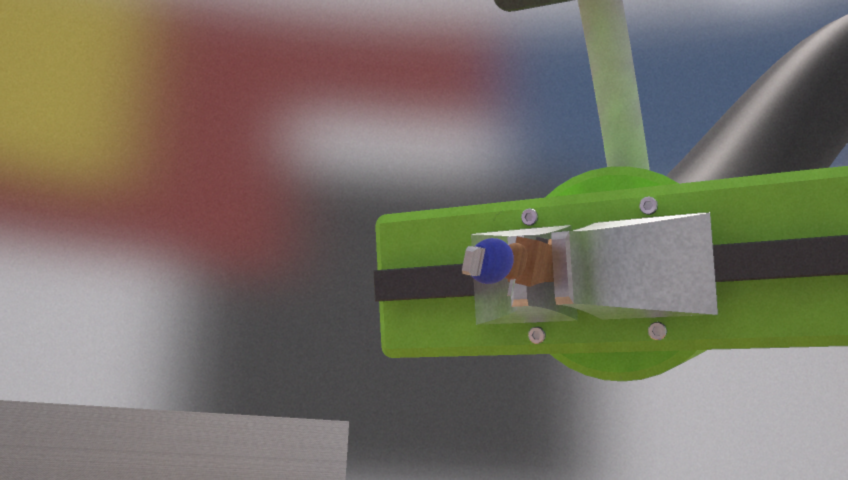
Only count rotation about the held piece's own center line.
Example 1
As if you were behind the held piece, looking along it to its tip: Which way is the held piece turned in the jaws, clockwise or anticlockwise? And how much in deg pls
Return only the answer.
anticlockwise, 16°

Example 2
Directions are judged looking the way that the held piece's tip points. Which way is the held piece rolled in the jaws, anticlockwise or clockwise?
anticlockwise

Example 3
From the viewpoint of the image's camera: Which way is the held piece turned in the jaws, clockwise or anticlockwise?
clockwise

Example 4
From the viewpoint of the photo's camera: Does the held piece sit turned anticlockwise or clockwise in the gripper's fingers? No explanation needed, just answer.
clockwise
